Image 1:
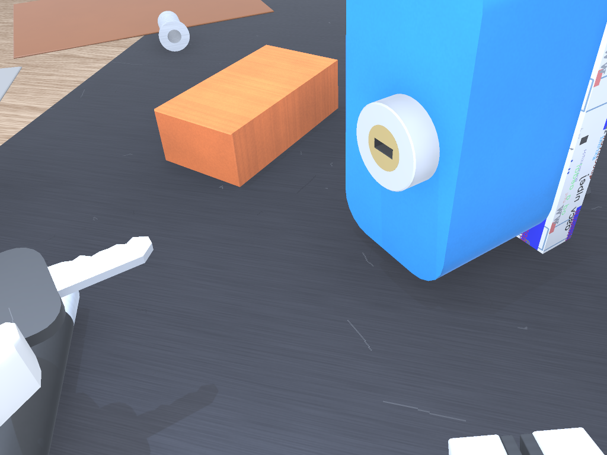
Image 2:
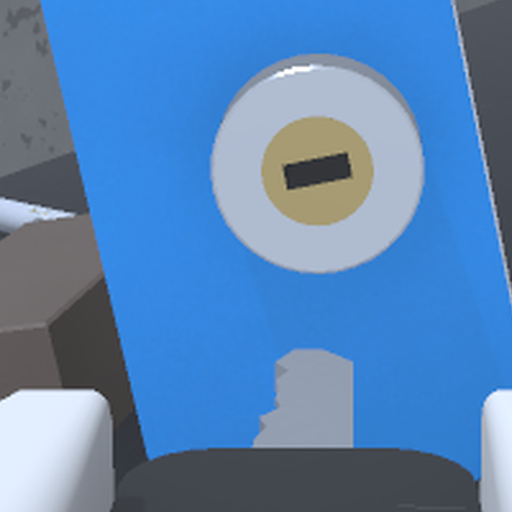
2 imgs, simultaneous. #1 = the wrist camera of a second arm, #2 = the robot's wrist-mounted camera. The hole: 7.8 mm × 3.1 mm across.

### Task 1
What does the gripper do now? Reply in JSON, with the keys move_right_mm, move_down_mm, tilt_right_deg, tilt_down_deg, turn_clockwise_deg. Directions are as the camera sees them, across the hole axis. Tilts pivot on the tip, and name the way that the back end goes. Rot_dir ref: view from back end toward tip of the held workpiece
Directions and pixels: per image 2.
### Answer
{"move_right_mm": -0.8, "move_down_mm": 0.1, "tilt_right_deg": 0, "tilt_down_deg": 0, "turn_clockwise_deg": -12}
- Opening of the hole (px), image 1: (383, 148)
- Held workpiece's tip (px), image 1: (150, 243)
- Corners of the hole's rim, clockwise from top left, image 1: (374, 137), (393, 149), (392, 159), (374, 147)
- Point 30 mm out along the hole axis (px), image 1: (288, 186)
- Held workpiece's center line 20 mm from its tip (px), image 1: (59, 279)
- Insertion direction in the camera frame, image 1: [0.84, -0.37, 0.39]
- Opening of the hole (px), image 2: (317, 171)
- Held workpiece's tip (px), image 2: (308, 363)
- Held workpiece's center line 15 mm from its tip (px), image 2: (303, 436)
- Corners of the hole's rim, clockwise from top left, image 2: (282, 165), (347, 152), (352, 177), (287, 190)
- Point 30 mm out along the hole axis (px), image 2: (310, 241)
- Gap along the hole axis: 0.0662 m
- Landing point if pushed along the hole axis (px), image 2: (324, 170)
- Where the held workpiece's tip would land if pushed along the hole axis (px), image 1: (385, 149)
